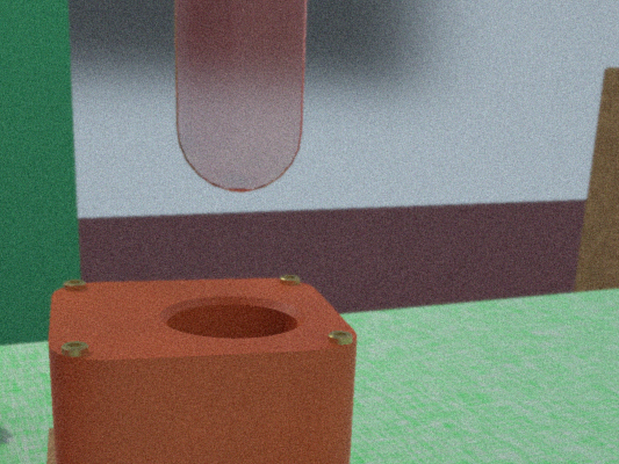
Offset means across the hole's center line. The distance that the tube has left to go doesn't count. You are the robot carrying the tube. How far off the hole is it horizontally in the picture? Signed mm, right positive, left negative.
+1.1 mm
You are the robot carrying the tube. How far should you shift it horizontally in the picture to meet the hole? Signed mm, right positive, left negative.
-1.1 mm
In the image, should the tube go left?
Yes
